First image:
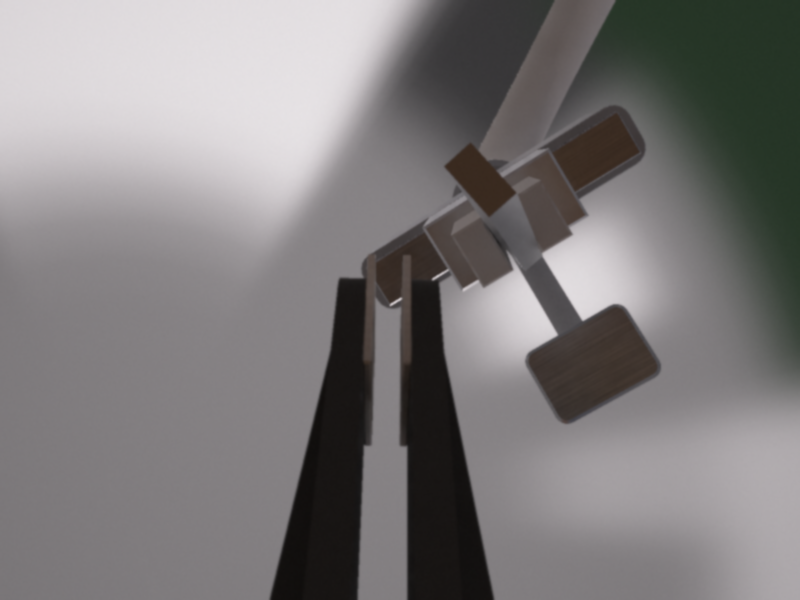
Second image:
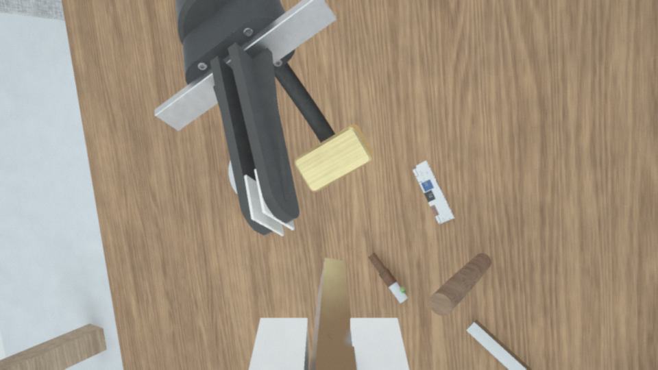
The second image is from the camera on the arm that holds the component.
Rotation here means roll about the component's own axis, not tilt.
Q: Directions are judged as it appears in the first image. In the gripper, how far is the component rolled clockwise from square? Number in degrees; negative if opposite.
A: -10

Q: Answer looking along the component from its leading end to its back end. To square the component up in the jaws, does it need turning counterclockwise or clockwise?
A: Clockwise

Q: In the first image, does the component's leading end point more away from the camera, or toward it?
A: Toward

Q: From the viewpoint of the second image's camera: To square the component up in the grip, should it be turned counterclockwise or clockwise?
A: Counterclockwise

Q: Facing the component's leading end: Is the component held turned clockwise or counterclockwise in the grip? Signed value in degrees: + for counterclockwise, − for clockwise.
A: 10
